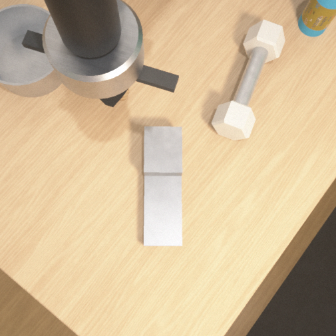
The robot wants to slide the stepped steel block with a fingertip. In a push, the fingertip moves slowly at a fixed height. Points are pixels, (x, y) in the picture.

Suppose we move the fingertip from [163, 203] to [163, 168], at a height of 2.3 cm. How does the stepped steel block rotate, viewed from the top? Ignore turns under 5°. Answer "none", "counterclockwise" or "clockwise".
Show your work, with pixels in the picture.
In the picture, it goes mostly up.
The center of mass is at [162, 176].
The push's line passes through the center of mass.
Pushing up, through the center of mass, slides it with almost no turn.
Answer: none
